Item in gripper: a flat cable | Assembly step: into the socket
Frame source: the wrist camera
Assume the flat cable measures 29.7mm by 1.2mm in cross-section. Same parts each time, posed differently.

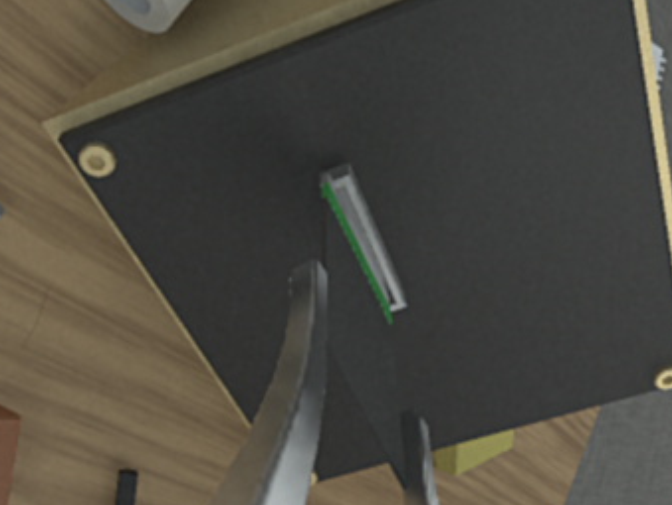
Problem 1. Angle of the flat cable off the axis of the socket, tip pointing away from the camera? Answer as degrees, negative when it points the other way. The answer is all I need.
7
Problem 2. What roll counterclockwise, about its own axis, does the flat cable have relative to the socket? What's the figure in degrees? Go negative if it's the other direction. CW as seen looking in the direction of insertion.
3
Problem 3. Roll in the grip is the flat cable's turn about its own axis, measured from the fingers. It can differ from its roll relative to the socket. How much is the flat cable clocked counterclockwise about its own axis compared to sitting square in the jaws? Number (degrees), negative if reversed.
-5
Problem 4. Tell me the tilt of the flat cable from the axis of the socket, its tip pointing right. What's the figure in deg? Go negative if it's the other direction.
1
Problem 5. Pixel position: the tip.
[357, 239]
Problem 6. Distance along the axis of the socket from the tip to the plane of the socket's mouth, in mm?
3 mm

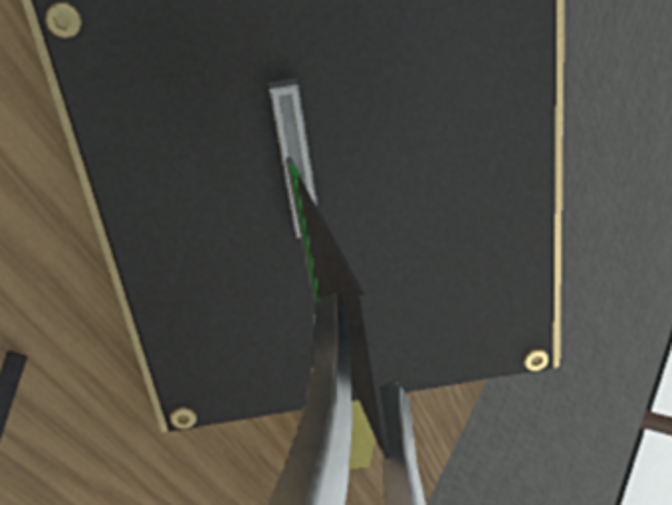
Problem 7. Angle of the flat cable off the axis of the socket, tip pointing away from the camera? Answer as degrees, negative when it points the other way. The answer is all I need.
1
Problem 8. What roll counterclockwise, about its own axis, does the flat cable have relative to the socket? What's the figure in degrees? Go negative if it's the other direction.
1
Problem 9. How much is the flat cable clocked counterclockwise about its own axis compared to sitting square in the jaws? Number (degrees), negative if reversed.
-20
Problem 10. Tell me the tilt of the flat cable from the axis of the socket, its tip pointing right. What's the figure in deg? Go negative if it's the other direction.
-8
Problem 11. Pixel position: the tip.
[302, 230]
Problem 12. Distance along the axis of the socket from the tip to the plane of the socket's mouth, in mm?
28 mm

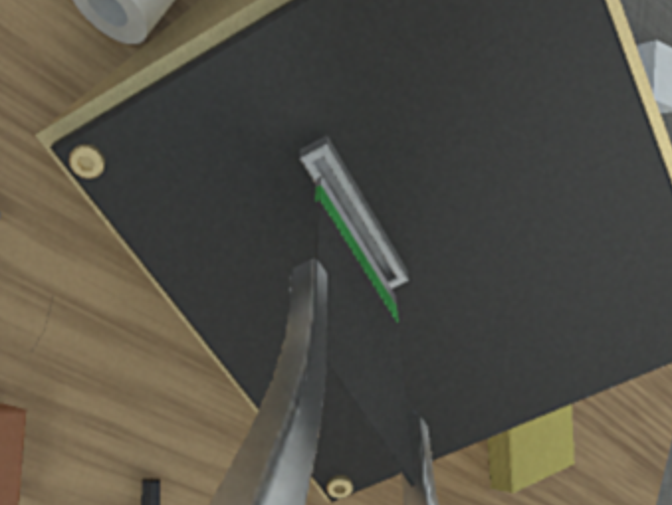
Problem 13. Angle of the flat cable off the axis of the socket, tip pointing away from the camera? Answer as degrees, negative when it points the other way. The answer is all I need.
0
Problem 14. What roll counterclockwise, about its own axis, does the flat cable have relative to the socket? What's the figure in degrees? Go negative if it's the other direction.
0
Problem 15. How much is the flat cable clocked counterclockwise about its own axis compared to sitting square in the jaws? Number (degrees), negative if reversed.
0
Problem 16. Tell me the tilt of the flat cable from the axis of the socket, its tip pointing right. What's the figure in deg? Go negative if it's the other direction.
0
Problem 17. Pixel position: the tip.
[357, 239]
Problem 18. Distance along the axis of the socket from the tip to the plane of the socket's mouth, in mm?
7 mm

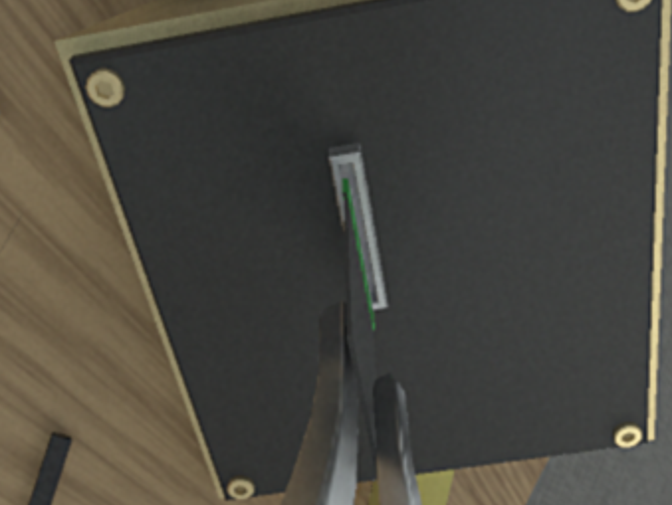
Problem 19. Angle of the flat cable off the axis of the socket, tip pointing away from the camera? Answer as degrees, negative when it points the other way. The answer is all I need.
0
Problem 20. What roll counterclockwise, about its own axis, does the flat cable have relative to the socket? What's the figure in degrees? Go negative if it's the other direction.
0
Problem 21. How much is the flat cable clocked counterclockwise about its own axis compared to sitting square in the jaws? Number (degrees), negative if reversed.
-19
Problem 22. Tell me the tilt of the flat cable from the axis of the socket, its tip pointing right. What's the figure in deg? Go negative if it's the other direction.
0
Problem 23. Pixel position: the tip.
[357, 240]
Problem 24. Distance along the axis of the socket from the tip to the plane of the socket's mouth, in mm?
2 mm

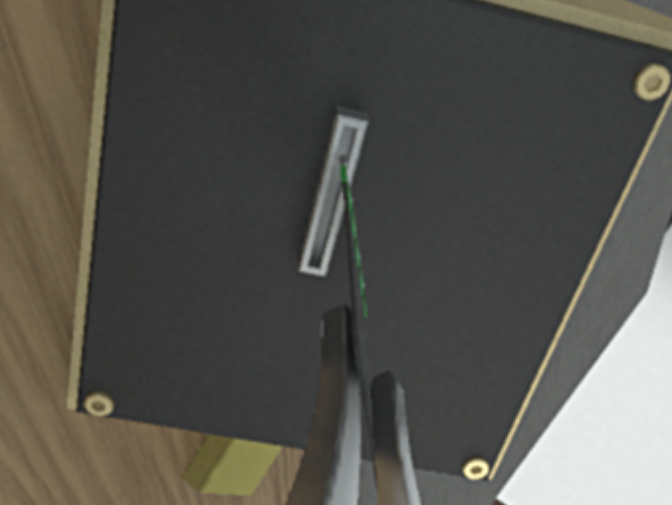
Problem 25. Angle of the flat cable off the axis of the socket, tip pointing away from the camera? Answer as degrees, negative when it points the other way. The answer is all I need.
-4
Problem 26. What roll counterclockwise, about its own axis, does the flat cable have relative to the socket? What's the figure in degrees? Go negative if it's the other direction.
22
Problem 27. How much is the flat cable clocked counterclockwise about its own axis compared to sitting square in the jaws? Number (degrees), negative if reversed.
-22
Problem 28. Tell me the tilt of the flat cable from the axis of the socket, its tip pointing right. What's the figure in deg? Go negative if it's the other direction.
0
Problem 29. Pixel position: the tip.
[352, 224]
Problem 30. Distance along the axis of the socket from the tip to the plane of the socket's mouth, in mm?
7 mm

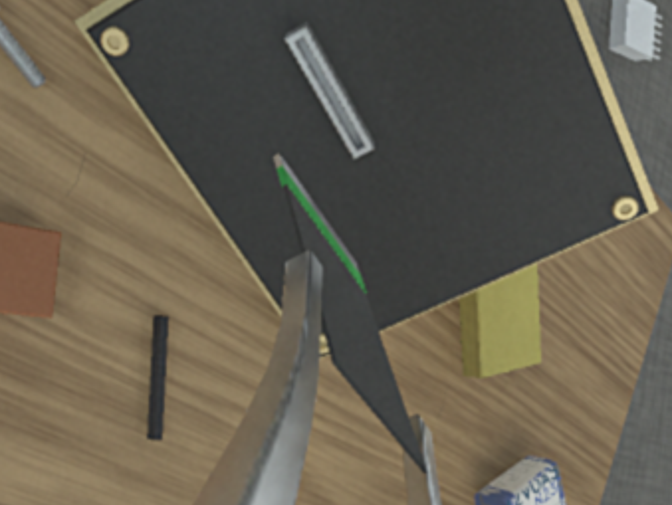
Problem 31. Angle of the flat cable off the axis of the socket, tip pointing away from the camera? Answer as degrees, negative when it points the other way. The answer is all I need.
-6
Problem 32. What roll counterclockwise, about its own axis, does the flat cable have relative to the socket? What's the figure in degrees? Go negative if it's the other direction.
0
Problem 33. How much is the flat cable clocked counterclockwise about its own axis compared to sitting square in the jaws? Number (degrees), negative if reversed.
1
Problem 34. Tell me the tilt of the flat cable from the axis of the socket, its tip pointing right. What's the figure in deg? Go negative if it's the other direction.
-14
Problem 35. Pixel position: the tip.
[317, 212]
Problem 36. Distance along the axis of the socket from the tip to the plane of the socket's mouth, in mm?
61 mm

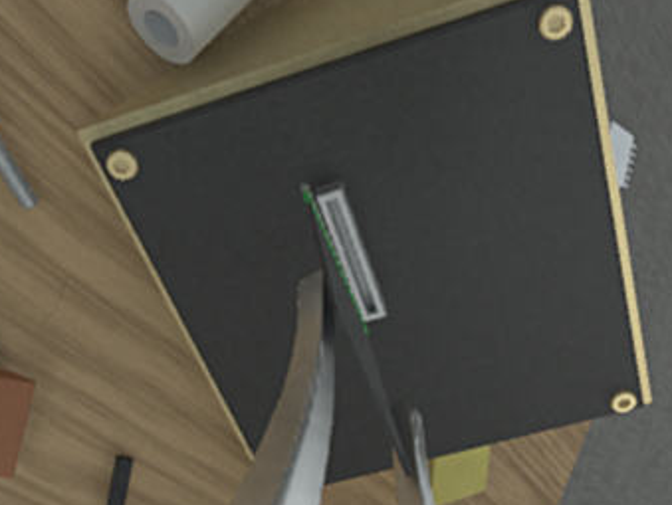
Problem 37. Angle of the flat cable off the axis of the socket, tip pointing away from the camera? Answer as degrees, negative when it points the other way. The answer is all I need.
7
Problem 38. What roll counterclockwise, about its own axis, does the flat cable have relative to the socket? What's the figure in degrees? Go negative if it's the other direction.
3
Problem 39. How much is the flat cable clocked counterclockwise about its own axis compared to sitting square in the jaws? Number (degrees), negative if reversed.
-9
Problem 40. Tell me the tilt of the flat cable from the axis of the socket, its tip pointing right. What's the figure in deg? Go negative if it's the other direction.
-6
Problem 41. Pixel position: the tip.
[332, 251]
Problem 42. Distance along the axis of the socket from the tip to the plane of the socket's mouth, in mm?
23 mm

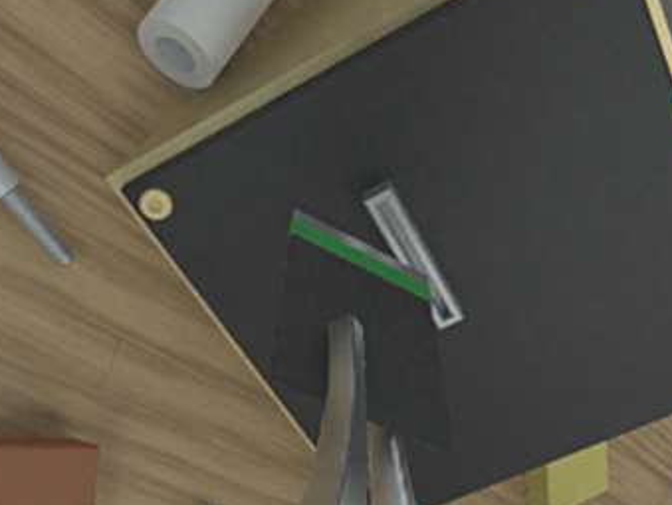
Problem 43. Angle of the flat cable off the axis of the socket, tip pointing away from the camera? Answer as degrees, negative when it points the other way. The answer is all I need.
1
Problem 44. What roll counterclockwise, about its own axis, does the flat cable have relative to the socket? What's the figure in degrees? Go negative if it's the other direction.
32
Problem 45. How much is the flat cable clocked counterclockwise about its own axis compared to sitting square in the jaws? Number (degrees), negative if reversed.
32
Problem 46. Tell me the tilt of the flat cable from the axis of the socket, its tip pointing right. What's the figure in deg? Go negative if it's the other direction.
1
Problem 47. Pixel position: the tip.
[361, 245]
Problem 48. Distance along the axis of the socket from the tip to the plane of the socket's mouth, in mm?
7 mm
